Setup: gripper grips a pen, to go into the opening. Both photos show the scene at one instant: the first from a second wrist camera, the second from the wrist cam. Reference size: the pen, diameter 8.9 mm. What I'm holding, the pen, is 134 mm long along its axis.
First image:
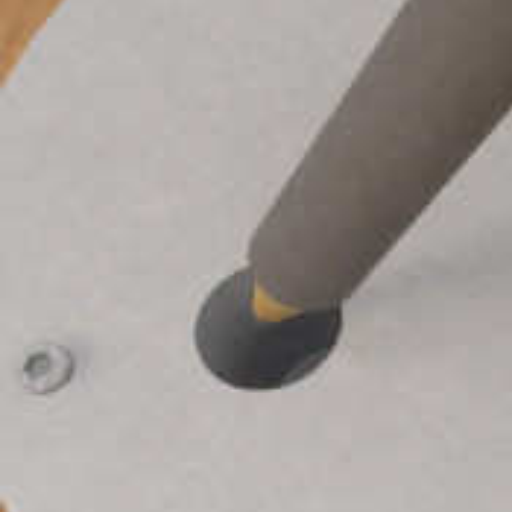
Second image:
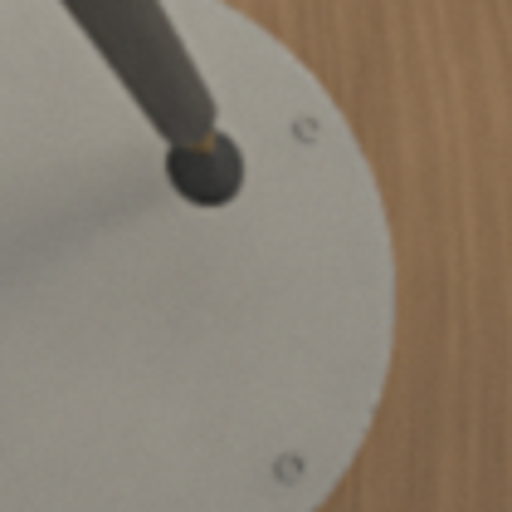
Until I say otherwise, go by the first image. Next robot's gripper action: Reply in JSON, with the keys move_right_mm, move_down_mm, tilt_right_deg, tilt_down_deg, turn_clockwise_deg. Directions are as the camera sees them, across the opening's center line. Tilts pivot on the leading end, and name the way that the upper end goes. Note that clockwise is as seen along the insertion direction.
{"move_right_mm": 0.0, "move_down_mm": -0.9, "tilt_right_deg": -30, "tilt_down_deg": -1, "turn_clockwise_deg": 0}
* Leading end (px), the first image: [258, 323]
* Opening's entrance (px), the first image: [269, 324]
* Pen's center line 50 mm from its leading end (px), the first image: [420, 108]
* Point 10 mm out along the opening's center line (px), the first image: [230, 279]
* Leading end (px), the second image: [210, 155]
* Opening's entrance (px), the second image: [205, 166]
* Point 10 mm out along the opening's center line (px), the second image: [228, 142]
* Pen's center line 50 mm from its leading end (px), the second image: [122, 16]
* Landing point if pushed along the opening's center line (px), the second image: [205, 160]
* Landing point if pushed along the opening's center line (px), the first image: [267, 333]

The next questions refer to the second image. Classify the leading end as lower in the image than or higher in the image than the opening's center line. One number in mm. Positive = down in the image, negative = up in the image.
-0.9

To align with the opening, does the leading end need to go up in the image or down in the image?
Down
